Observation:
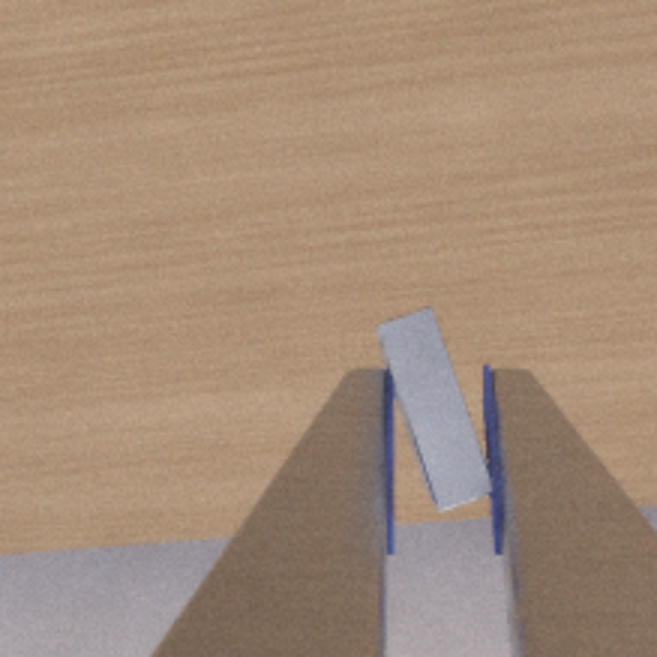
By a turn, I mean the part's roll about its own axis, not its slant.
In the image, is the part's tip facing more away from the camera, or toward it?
Away
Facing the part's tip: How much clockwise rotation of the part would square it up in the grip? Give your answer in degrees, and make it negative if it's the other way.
-19
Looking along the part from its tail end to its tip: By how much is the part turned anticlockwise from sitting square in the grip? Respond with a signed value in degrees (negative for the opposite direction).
19
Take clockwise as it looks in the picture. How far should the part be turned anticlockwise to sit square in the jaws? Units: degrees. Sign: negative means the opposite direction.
-19
